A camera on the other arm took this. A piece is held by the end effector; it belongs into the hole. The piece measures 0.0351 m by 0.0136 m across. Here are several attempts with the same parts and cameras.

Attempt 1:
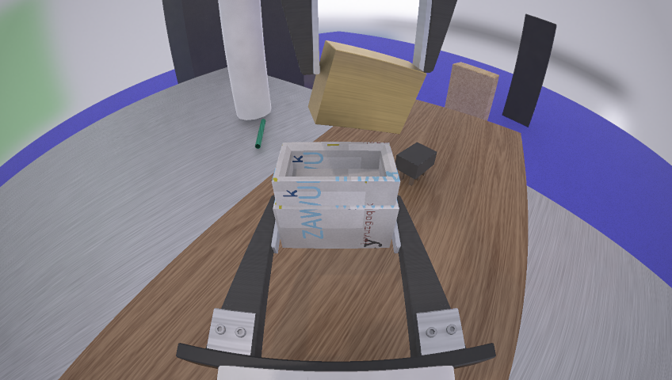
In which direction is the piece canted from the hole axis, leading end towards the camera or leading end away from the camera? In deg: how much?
2 degrees towards

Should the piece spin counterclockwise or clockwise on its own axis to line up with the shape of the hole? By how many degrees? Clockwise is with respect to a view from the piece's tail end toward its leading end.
16 degrees clockwise

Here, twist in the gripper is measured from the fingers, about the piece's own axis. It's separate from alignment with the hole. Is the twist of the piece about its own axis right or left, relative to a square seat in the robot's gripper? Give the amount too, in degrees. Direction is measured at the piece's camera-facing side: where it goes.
6 degrees right

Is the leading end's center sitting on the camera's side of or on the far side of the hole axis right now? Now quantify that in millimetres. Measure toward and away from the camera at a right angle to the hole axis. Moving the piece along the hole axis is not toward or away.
3.3 mm to the far side

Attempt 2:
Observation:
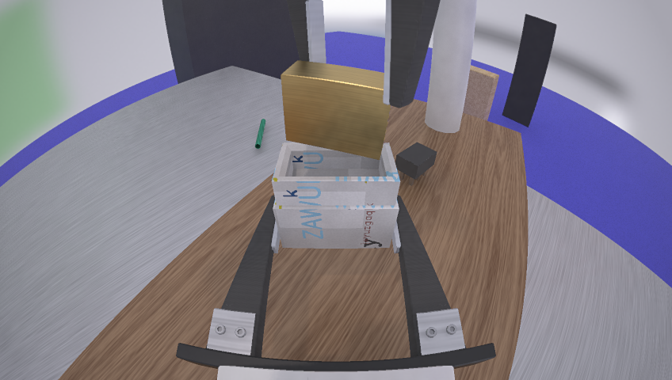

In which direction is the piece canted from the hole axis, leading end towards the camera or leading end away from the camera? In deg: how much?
6 degrees away

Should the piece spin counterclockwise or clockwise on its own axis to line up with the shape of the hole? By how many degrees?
15 degrees counterclockwise

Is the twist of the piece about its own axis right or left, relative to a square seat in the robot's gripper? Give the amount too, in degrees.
31 degrees right

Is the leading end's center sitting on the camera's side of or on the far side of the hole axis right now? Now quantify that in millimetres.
3.4 mm to the camera's side

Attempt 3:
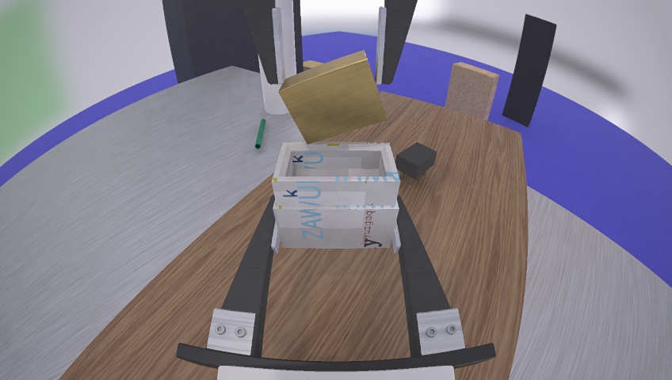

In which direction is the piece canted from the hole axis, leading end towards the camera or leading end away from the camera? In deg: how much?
2 degrees away

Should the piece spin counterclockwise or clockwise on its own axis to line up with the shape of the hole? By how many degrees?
2 degrees counterclockwise

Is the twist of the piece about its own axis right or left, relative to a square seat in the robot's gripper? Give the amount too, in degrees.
1 degree left

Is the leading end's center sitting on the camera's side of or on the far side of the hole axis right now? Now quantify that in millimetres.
12.5 mm to the far side

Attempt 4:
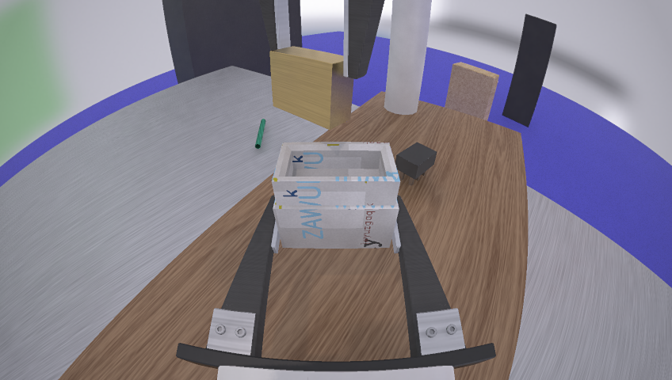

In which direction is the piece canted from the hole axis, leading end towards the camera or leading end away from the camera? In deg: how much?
1 degree towards

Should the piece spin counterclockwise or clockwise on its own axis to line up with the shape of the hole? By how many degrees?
40 degrees counterclockwise

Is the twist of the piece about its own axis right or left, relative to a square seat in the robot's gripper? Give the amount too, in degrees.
0 degrees

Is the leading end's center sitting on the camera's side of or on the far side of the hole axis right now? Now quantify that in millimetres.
19.3 mm to the far side

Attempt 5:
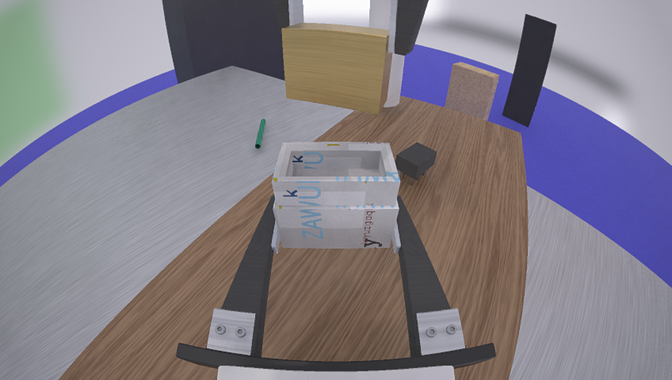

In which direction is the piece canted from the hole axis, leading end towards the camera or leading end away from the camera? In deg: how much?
2 degrees away

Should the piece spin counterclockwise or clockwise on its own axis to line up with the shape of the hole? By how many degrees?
21 degrees counterclockwise

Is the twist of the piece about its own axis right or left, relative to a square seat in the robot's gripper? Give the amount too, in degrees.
10 degrees right

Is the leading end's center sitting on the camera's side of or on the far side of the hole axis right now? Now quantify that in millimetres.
3.7 mm to the far side

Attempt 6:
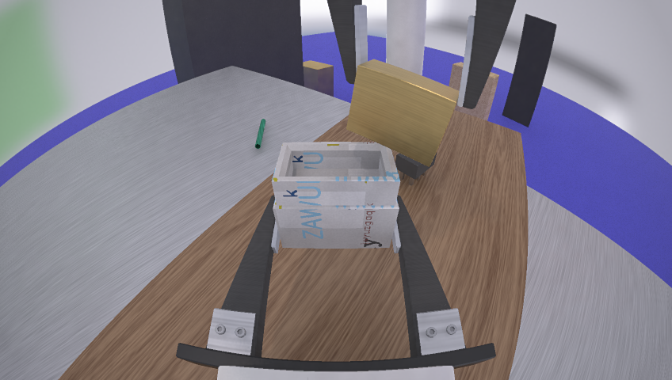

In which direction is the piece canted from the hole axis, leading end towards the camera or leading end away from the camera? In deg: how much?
1 degree away

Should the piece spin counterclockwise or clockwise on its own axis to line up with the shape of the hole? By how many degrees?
31 degrees counterclockwise

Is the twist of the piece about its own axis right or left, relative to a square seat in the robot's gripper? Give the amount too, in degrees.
0 degrees
